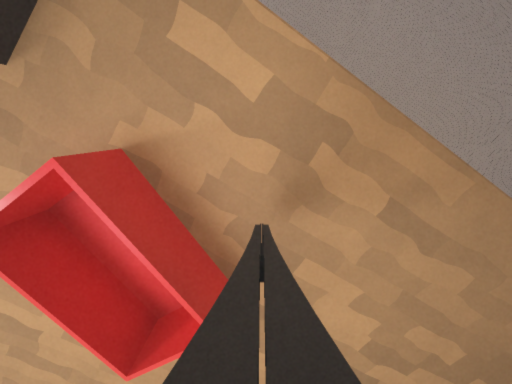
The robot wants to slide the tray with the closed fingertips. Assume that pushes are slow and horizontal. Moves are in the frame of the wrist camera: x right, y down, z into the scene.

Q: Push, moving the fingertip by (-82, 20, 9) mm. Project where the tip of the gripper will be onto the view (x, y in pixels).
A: (145, 260)

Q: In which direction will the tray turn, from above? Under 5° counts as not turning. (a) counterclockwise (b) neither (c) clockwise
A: b

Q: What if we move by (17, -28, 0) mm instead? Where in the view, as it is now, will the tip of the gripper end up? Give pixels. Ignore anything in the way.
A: (287, 192)

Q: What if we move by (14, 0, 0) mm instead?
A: (282, 234)

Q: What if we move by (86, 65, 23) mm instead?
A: (372, 311)
